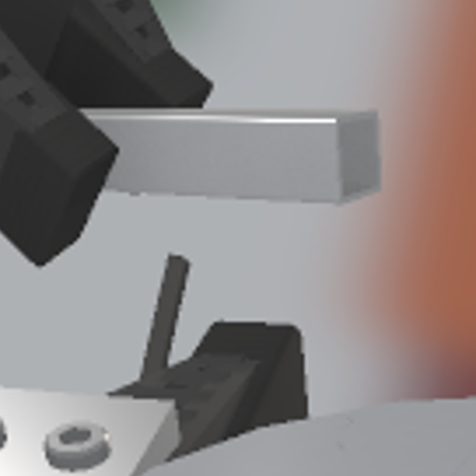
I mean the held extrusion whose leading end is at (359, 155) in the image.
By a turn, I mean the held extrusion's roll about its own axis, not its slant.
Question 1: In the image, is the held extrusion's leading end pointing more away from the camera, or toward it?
toward
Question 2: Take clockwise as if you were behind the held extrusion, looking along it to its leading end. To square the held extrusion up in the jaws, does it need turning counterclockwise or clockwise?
clockwise
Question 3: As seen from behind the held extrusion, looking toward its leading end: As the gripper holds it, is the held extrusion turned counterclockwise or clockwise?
counterclockwise
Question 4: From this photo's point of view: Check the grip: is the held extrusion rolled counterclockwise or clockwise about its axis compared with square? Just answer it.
clockwise
